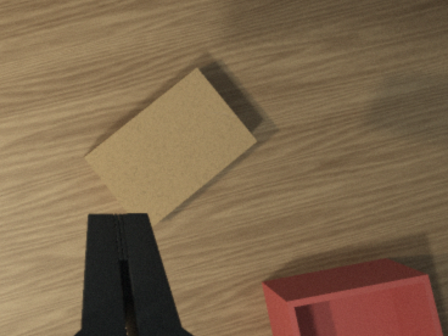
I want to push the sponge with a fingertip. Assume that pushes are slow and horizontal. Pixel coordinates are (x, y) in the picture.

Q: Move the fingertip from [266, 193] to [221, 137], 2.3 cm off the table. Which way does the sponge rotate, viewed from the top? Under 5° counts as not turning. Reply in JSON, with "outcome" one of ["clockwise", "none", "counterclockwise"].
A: {"outcome": "counterclockwise"}
